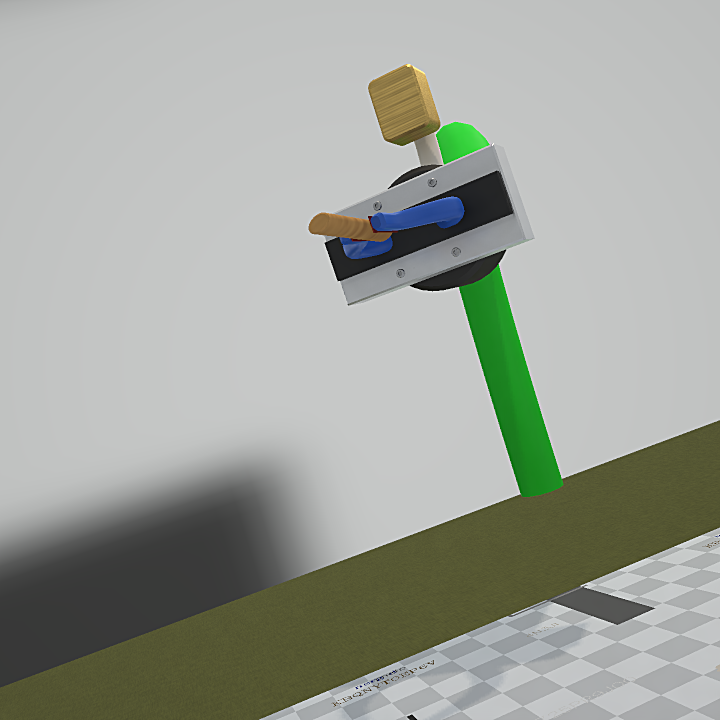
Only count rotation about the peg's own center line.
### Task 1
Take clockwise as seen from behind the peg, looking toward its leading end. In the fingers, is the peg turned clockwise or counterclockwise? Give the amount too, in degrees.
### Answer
19° clockwise
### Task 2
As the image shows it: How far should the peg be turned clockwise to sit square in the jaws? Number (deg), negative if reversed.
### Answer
19
